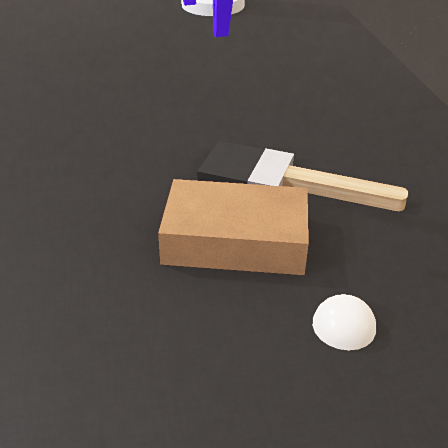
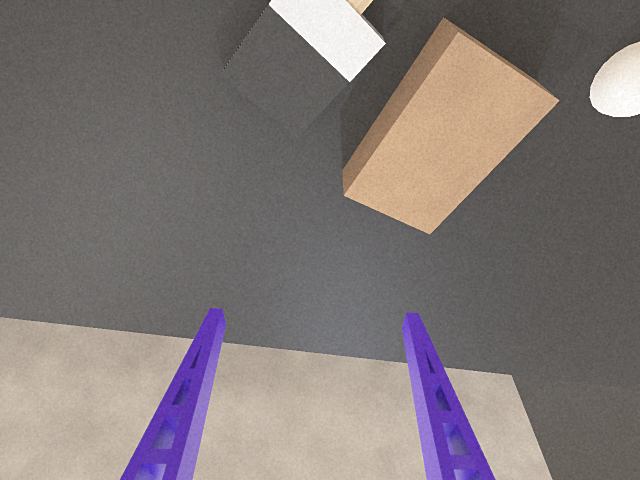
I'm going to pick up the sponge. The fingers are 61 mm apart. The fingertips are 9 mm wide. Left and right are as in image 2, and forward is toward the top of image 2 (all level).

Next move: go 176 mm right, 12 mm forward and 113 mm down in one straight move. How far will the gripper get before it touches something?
All the way
